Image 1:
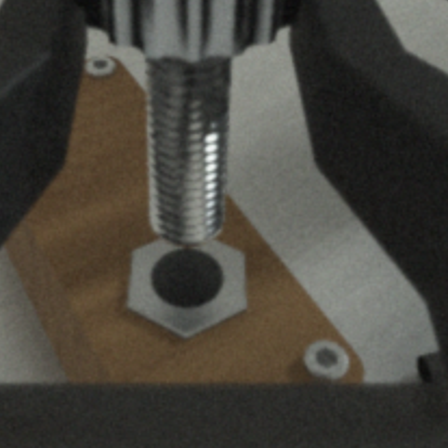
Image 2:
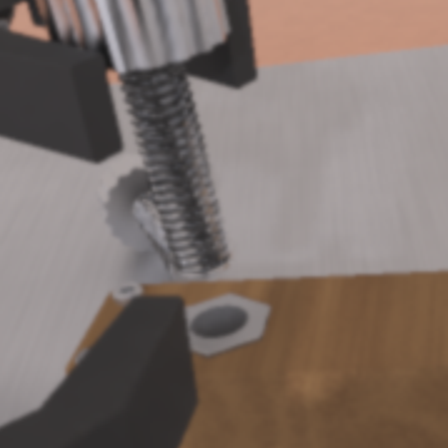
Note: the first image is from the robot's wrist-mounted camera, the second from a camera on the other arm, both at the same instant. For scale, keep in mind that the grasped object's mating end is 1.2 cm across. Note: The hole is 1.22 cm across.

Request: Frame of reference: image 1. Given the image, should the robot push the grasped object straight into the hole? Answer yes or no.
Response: Yes. It's lined up and straight, so slide it straight in.
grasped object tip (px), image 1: (187, 219)
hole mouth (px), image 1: (187, 277)
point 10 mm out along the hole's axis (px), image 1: (187, 236)
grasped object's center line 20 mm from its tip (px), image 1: (188, 124)
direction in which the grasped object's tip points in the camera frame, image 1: [0.00, 0.81, 0.59]
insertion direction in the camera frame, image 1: [0.00, 0.81, 0.58]
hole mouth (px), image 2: (219, 321)
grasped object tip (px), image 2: (204, 263)
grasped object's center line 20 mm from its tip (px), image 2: (178, 169)
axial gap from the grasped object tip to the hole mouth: 13.9 mm
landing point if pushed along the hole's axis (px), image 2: (219, 321)
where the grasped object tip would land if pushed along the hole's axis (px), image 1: (186, 276)
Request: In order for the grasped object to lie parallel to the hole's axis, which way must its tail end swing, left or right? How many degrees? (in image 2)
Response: 1 degree right
